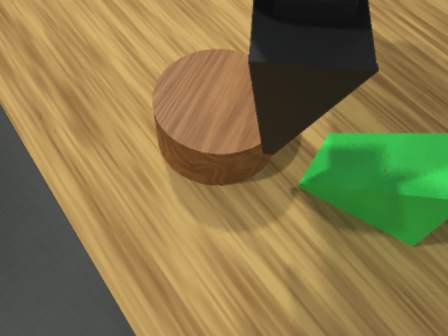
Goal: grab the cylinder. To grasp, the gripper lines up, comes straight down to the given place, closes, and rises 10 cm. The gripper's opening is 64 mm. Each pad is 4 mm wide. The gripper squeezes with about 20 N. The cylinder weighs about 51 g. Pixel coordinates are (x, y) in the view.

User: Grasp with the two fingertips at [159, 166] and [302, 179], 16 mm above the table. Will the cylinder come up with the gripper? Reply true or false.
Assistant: false
